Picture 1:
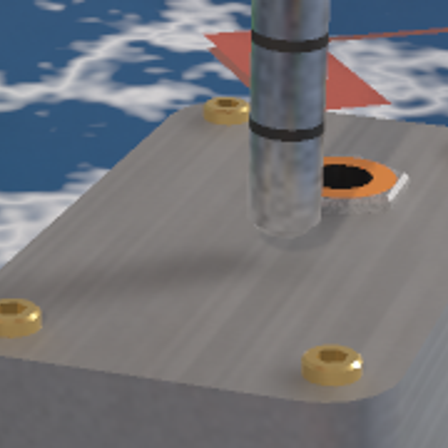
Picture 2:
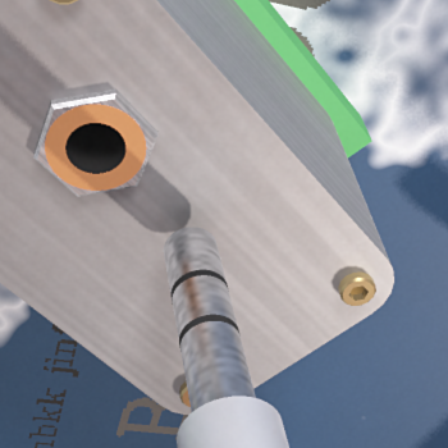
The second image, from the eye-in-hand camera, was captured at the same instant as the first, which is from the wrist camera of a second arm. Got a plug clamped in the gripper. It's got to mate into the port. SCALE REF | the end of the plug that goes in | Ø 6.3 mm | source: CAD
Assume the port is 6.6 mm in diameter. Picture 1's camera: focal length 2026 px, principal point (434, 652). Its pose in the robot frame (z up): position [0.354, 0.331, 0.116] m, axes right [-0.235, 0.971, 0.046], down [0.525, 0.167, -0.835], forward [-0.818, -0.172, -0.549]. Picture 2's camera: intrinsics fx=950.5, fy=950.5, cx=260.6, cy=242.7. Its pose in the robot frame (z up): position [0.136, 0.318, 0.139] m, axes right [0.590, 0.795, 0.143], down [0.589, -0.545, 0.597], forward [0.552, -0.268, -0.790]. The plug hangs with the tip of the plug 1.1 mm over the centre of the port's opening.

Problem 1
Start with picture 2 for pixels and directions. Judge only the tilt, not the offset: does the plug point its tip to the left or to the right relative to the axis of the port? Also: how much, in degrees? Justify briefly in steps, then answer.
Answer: Tip at (189, 244)
30 mm back along its center line: (230, 434)
If it were straight, that would be at (215, 435)
The difference has a component of 14.3 px to the right
At about 10.68 px/mm, that's 14.3 / 10.68 = 1.3 mm
Its tail end leans asin(1.3 / 30) = 2° that way, so its tip points to the left
So: left, 2°
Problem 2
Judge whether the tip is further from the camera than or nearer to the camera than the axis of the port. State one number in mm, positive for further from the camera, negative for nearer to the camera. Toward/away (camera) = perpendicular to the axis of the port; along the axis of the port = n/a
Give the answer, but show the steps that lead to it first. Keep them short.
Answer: Picture 2: tip at (189, 244), port at (95, 148)
Picture 1: tip at (283, 227), port at (338, 177)
Let g be the gap along the axis, d the offset away from picture 2's camera, and s the offset to the right in picture 2
s ≈ 9.6 mm
In picture 2 it looks 11.2 mm out along the axis: 0.52 g + 0.85 d - 0.08 s = 11.2
In picture 1 it looks -4.4 mm out along the axis: 0.94 g - 0.21 d - 0.27 s = -4.4
Solving: g = 1.1 mm, d = 13.4 mm
So: 13.4
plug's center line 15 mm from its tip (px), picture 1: (289, 57)
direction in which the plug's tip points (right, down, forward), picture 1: [-0.07, 0.81, 0.58]
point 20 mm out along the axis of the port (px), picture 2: (97, 259)
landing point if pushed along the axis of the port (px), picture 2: (188, 238)
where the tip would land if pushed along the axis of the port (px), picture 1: (283, 239)
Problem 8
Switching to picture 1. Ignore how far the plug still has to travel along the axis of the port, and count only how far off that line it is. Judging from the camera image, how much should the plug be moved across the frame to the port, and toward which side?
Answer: 4.9 mm toward the right
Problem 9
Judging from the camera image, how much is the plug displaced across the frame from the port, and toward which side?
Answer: 4.9 mm toward the left
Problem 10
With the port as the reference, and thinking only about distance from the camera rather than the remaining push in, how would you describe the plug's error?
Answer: Closer to the camera than the target
